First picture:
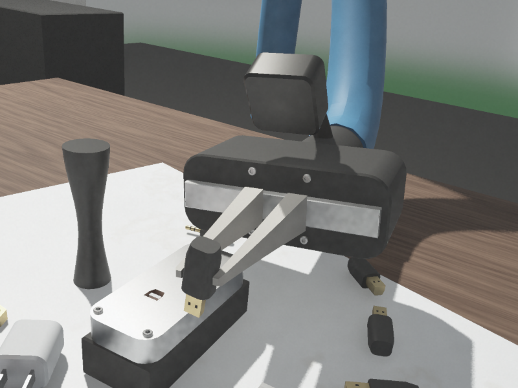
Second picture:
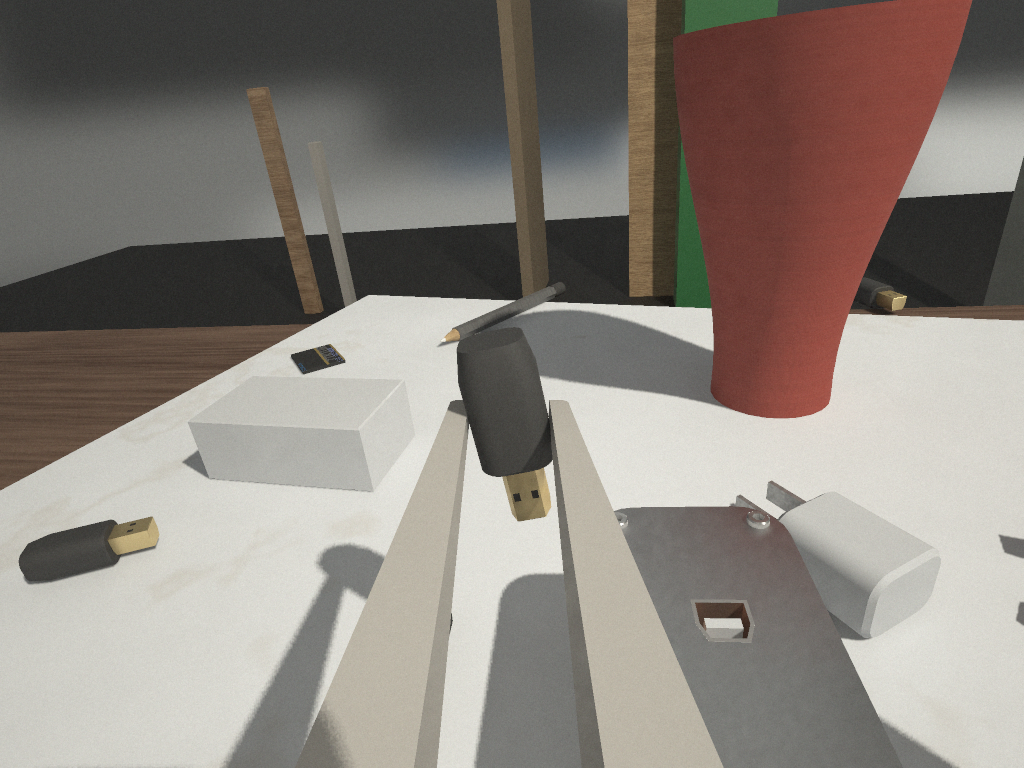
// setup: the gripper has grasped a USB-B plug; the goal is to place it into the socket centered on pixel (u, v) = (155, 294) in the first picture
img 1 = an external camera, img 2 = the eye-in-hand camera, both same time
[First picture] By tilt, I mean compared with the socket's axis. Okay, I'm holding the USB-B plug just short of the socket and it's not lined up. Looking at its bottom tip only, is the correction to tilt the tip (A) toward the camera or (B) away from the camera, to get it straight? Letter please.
A

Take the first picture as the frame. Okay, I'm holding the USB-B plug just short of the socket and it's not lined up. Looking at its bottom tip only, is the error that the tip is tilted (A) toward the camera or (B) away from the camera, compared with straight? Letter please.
B

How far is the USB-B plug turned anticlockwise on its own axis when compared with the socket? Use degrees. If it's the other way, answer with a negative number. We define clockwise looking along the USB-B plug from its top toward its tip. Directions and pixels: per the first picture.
+6

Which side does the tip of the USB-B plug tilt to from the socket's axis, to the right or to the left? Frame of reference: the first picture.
left

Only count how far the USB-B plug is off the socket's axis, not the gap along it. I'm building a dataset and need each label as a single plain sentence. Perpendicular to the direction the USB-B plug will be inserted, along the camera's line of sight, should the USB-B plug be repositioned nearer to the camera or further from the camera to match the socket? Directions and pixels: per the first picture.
It should be repositioned further from the camera.

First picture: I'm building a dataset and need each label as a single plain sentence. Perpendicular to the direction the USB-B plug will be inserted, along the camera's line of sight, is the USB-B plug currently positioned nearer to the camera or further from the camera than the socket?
It is positioned nearer to the camera.

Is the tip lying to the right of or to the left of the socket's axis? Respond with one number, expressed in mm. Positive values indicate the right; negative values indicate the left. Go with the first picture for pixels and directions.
+19.3

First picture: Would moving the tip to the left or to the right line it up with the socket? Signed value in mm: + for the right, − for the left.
-19.3
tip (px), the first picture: [195, 310]
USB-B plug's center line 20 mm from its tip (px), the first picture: [200, 275]
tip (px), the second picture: [531, 509]
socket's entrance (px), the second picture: [723, 620]
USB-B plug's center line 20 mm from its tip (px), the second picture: [510, 421]
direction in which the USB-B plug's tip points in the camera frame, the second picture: [0.22, 0.90, 0.38]
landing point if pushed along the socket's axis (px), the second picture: [536, 560]
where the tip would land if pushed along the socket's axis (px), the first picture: [194, 334]

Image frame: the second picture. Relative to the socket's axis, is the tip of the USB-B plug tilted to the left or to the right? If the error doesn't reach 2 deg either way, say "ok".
right

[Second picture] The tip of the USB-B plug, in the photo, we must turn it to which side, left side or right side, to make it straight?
left
